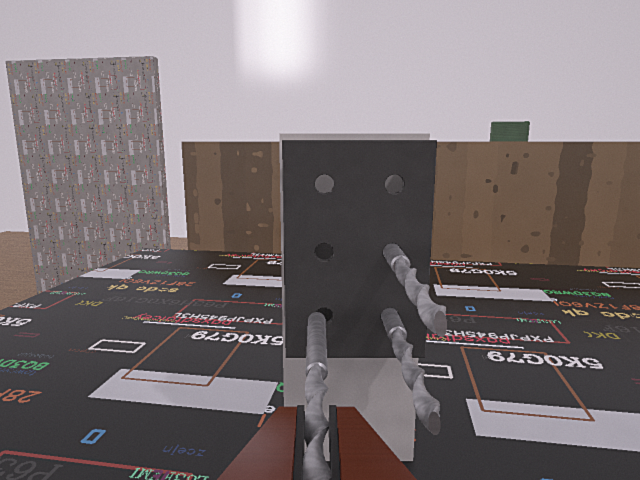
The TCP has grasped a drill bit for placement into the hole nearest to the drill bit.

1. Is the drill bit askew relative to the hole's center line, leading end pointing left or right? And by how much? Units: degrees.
0°
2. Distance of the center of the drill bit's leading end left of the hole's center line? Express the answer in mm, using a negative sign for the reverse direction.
2.5
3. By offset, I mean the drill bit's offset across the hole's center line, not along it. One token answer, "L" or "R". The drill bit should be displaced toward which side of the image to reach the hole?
R
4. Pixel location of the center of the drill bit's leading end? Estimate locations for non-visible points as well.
[316, 319]
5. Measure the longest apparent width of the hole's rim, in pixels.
18 px
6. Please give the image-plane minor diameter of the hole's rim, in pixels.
17 px
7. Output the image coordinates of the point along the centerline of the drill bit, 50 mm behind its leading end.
[316, 405]
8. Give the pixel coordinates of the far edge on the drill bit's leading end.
[316, 326]
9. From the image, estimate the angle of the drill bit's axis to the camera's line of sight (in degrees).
22°
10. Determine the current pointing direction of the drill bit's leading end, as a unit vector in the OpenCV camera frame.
[0.00, -0.21, 0.98]
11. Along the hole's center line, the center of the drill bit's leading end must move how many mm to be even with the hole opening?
3.4 mm
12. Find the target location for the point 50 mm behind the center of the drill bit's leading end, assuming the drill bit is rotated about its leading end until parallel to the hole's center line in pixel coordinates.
[316, 405]
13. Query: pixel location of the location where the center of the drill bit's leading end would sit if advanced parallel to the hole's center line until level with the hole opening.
[316, 315]
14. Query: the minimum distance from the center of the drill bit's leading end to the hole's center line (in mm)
2.5 mm
